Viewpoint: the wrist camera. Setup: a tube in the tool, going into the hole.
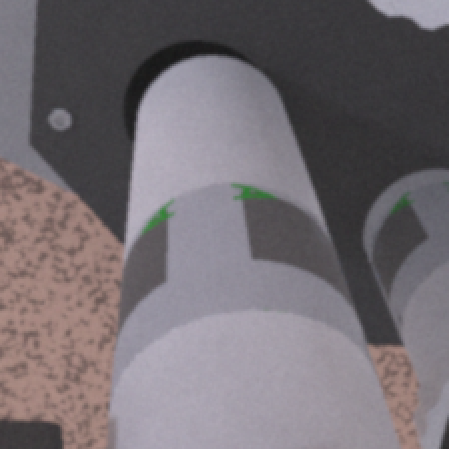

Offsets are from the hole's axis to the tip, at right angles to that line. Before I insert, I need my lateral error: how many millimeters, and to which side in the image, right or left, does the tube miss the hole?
2.4 mm, right

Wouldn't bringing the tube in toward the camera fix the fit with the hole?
Yes
